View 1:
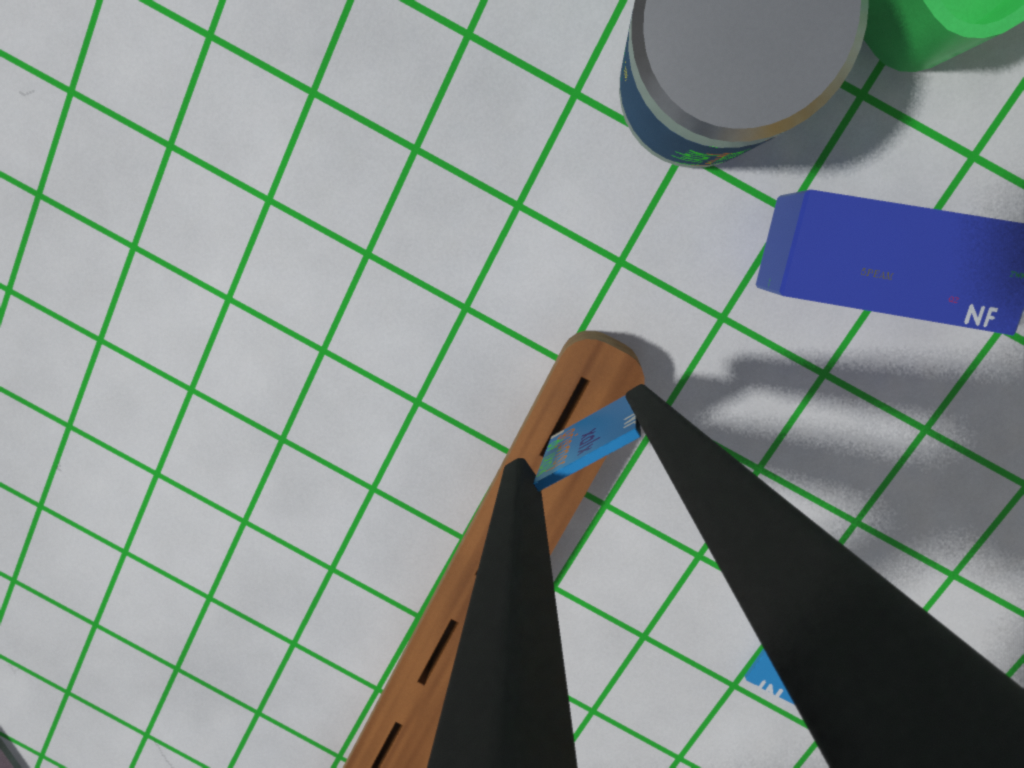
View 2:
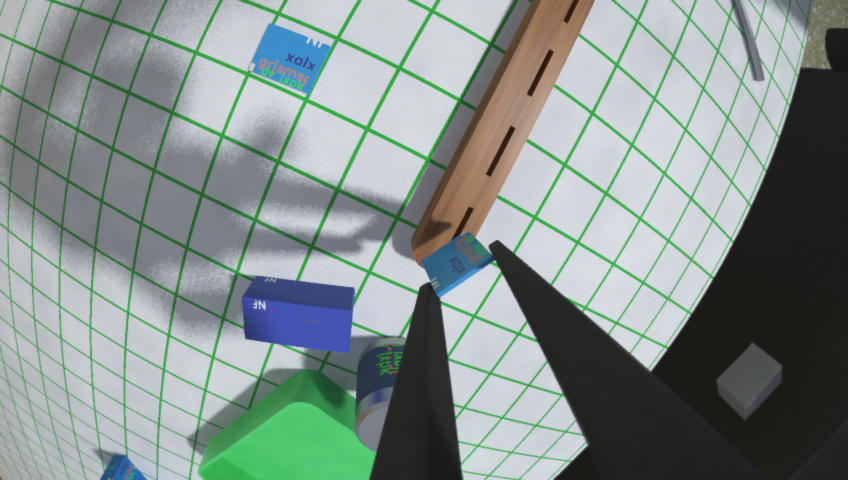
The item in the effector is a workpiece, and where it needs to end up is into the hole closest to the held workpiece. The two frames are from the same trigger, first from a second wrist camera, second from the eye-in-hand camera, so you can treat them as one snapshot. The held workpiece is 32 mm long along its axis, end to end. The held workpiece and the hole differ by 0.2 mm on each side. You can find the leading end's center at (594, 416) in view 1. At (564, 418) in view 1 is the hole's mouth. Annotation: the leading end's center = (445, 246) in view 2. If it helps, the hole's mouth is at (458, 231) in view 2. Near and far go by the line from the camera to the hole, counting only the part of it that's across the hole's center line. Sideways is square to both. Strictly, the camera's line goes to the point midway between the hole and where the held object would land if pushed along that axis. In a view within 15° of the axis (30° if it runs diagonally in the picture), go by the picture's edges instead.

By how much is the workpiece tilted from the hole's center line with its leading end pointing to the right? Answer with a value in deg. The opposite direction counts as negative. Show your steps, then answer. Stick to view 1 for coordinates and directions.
Leading end at (594, 416)
30 mm back along its center line: (586, 457)
If it were straight, that would be at (596, 456)
The difference has a component of 9.7 px to the left
At about 4.97 px/mm, that's 9.7 / 4.97 = 2.0 mm
Its back end leans asin(2.0 / 30) = 4° that way, so its leading end points to the right
Final answer: 4
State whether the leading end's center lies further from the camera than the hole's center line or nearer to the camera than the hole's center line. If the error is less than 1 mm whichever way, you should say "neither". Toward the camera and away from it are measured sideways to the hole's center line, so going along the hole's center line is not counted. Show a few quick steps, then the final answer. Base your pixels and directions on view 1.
View 1: leading end at (594, 416), hole at (564, 418)
View 2: leading end at (445, 246), hole at (458, 231)
Let g be the gap along the axis, d the offset away from view 1's camera, and s the offset to the right in view 1
s ≈ 7.7 mm
In view 1 it looks -1.5 mm out along the axis: 0.28 g + 0.96 d - 0.08 s = -1.5
In view 2 it looks 2.4 mm out along the axis: 0.37 g - 0.77 d - 0.53 s = 2.4
Solving: g = 9.7 mm, d = -3.8 mm
Final answer: Nearer
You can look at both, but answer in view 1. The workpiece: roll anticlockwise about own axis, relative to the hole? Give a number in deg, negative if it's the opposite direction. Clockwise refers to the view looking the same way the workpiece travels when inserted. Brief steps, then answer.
Across its leading end, its midline runs from (553, 439) to (637, 393)
Matched to the hole, that would run from (572, 456) to (618, 375)
So it's rolled about 31° clockwise
Final answer: -31
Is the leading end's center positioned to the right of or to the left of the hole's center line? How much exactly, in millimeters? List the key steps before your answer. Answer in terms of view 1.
Leading end at (594, 416), hole at (564, 418)
Gap along the axis ≈ 9.8 mm
Pushed straight in, it lands at (594, 406)
Its miss has a component of 29.5 px to the right
Scale that way ≈ 3.83 px/mm
Offset = 29.5 / 3.83 = 7.7 mm
Final answer: 7.7 mm right
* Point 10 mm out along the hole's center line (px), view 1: (562, 429)
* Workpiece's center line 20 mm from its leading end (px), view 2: (457, 264)
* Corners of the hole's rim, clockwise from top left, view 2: (468, 206), (473, 208), (448, 255), (444, 253)
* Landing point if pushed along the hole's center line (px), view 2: (441, 239)
